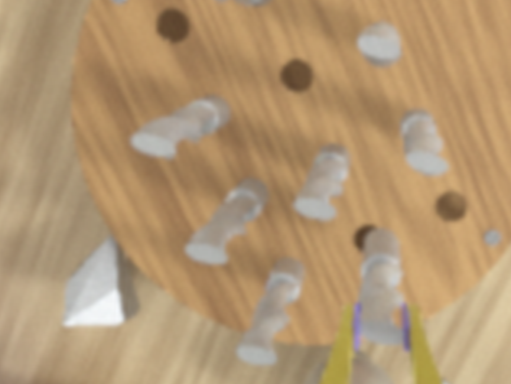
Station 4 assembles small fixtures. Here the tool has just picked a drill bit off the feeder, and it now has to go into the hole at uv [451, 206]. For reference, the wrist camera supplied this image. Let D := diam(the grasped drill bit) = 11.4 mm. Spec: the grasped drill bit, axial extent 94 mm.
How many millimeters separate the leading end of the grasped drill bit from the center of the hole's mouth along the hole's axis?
Unclear from nearly end-on: about 5 to 33 mm. A look from the side would help.

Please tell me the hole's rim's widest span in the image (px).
33

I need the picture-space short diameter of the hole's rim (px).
32

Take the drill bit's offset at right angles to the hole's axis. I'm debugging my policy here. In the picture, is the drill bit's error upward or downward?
Downward

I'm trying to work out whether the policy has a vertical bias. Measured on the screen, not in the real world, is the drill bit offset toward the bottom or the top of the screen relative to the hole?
Bottom

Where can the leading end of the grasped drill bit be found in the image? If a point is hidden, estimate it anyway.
[381, 244]

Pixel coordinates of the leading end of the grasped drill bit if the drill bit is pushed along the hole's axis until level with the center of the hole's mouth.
[381, 230]

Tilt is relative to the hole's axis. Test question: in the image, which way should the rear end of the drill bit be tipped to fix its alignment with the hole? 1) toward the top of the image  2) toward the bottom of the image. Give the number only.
2

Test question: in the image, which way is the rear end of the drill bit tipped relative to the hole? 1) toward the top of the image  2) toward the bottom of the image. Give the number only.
1

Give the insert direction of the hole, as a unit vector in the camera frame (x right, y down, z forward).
[0.01, -0.22, 0.98]

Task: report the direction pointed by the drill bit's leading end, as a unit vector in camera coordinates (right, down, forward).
[0.00, -0.13, 0.99]

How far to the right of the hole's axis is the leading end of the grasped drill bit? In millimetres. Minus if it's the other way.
-24.7

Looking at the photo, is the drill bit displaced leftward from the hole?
Yes

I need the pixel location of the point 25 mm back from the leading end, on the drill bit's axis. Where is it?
[381, 260]

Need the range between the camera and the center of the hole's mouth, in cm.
27.5 cm
